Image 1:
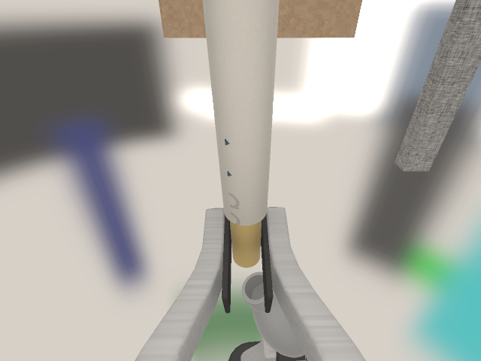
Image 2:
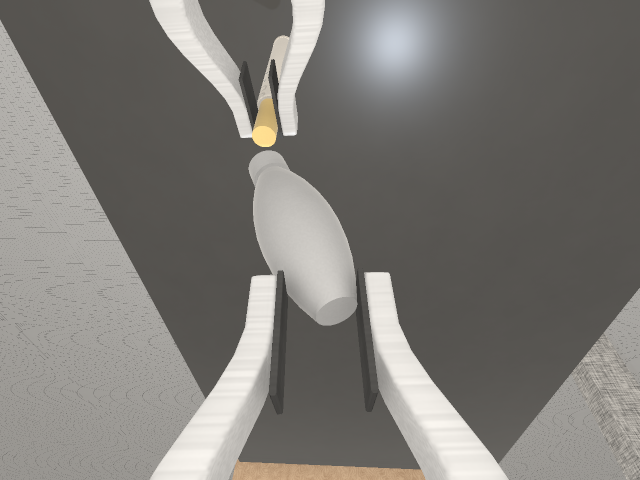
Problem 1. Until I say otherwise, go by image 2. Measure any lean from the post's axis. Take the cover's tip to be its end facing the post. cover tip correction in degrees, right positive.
19

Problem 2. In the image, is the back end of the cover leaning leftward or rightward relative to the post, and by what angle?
Rightward, 19°

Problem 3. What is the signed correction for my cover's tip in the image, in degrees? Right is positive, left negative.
19°

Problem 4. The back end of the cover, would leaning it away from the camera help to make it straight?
Yes

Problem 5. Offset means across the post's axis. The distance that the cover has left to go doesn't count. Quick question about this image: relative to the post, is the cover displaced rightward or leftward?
It's displaced rightward.

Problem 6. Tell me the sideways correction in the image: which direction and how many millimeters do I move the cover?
Left, 4.3 mm

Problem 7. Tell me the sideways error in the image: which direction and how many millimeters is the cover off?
Right, 4.3 mm

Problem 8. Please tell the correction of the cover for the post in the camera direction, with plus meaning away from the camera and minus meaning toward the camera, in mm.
+2.5 mm

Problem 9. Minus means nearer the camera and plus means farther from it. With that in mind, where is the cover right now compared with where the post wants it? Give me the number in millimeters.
-2.5 mm

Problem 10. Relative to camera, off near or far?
Near
